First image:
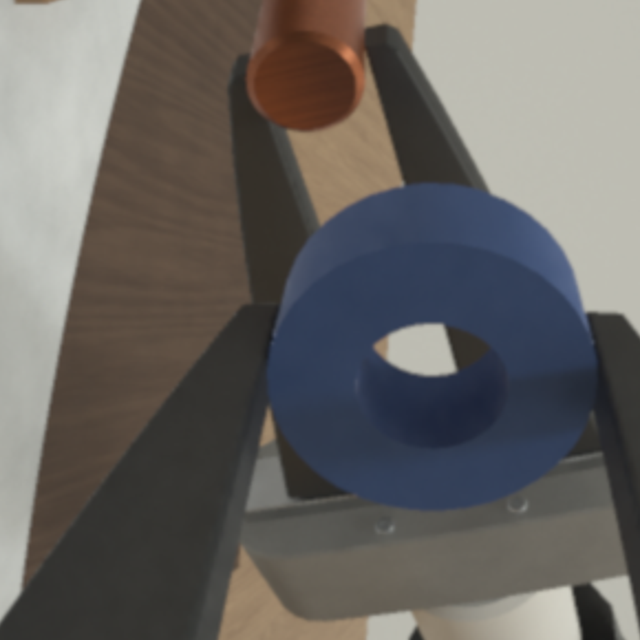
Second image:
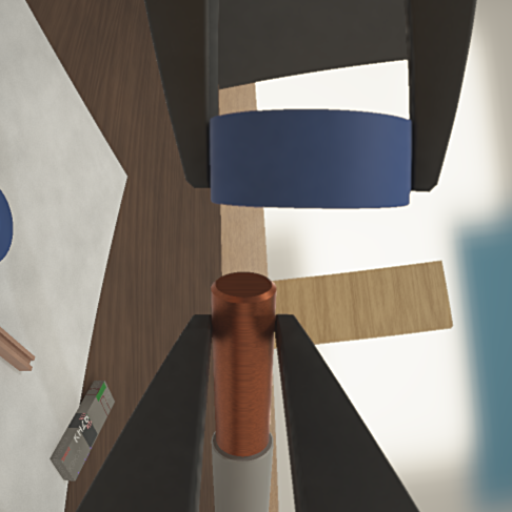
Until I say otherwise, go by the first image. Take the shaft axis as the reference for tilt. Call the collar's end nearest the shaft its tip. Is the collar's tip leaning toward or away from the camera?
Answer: It's leaning away from the camera.
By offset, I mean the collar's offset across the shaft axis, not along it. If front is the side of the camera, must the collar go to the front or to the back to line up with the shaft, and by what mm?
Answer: To the front, 20.7 mm.
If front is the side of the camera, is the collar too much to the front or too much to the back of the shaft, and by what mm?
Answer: Too much to the back, 20.7 mm.
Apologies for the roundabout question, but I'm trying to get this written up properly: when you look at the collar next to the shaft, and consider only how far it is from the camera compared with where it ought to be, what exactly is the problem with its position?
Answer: It's too far from the camera
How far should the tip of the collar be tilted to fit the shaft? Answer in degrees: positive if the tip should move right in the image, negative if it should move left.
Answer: -3°
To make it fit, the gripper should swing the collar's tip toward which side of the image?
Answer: Left
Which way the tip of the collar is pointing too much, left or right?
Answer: It points too much to the right.
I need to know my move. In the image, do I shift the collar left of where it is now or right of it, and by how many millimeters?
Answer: Left of it, 20.5 mm
